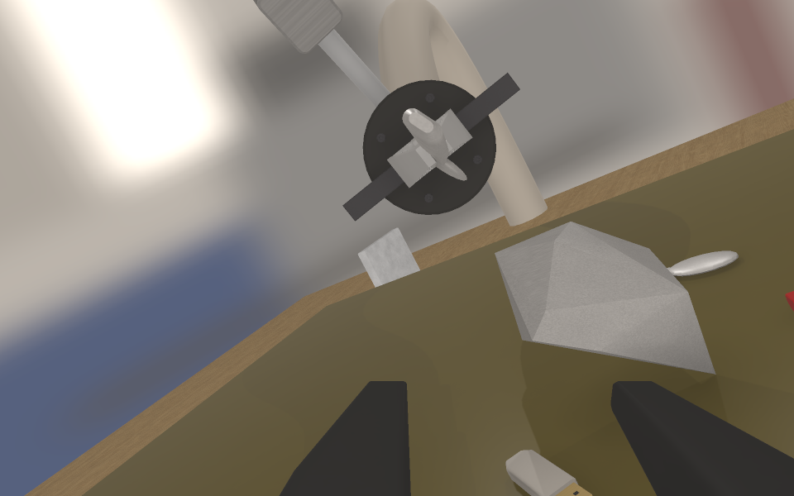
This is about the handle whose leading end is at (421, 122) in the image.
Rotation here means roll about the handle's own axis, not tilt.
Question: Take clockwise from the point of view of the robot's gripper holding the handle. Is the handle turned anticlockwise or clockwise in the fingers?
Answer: Clockwise
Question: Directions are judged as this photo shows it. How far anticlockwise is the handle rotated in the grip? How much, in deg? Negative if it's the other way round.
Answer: 18
